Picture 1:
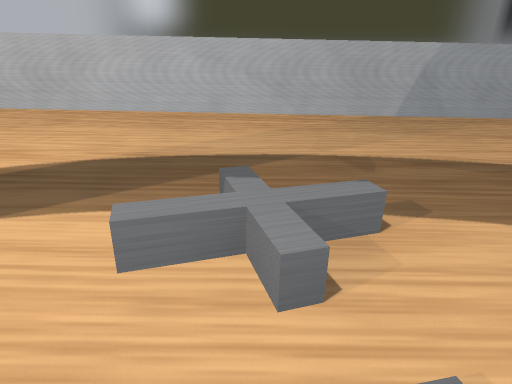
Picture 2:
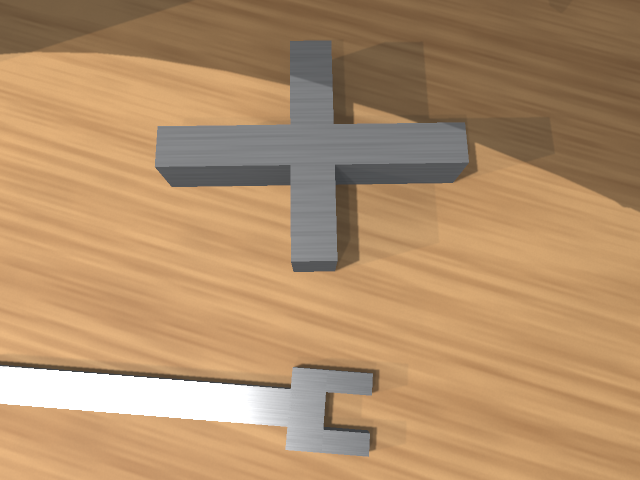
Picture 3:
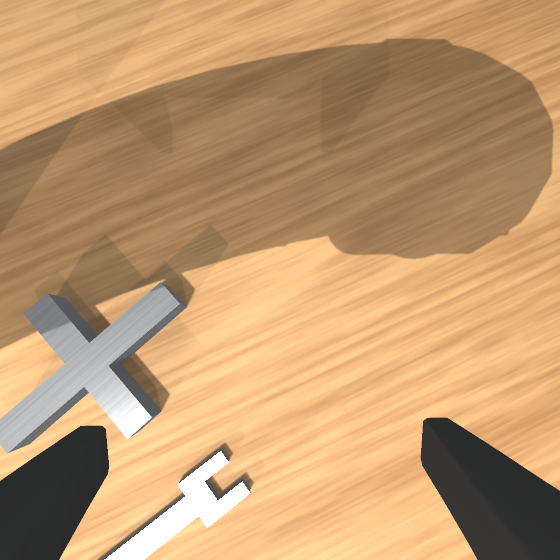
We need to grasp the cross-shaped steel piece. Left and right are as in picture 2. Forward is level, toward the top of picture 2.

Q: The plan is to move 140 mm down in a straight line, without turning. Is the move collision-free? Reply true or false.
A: true
